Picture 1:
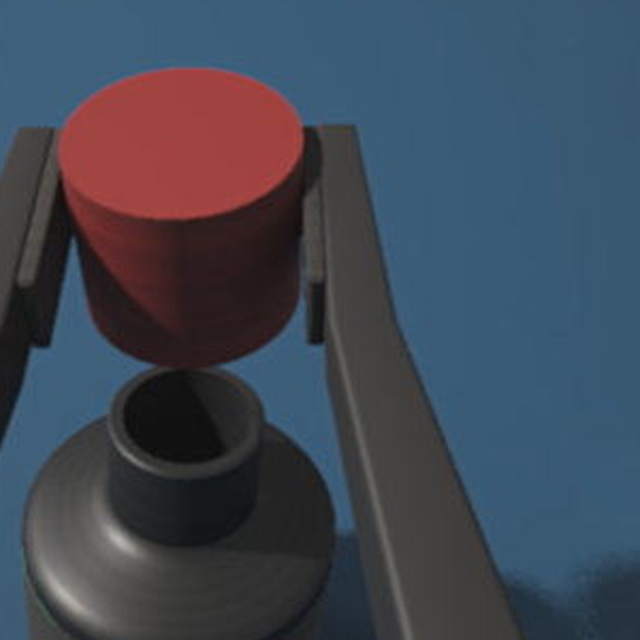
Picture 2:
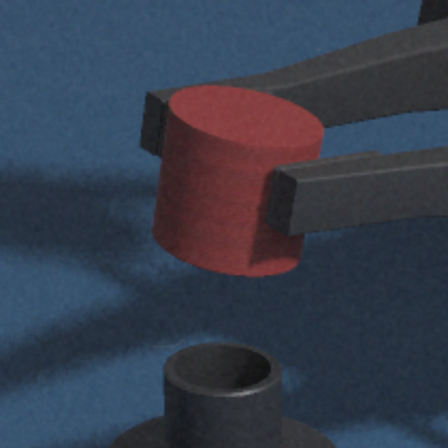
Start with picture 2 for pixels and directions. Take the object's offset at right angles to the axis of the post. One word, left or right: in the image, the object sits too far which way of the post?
right
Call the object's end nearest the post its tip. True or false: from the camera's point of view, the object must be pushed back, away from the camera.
False
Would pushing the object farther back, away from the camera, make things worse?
Yes
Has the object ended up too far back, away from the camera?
Yes
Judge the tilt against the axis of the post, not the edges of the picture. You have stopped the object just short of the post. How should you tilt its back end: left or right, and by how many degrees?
Left, 9°
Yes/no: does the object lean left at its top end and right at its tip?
no
